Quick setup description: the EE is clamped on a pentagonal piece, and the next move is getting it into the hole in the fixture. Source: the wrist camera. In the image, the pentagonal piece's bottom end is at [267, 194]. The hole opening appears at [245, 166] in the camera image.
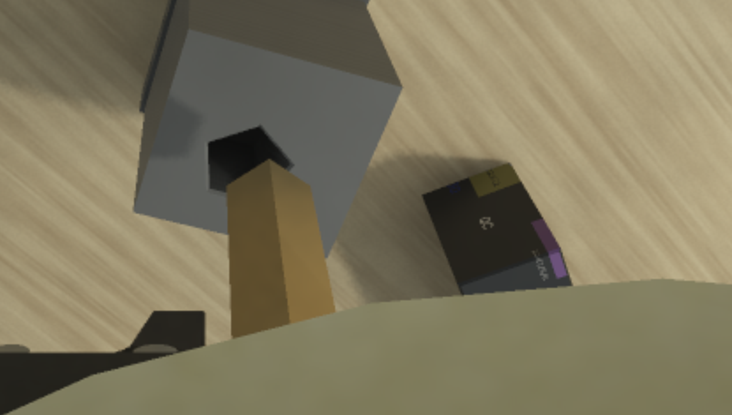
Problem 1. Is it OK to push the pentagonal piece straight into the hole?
No. Swing the pentagonal piece's rear end 3° away from the camera, pivoting on its tip. Turn it 17° clockwise, as seen from its rear end. Shift the pentagonal piece 3.5 mm left and 4.9 mm away from the camera. Then guide it straight in.

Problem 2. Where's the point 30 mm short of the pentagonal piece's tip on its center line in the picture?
[279, 301]

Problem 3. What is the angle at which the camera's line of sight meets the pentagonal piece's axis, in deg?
30°

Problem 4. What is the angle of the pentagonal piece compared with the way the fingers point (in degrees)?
19°

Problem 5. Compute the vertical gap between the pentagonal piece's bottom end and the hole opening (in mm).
18.3 mm

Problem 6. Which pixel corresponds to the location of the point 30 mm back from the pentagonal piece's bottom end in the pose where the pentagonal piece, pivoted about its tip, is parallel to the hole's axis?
[281, 308]

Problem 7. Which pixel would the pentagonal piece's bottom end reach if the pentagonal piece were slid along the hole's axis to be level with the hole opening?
[261, 142]

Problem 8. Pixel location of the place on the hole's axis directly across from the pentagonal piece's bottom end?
[249, 220]
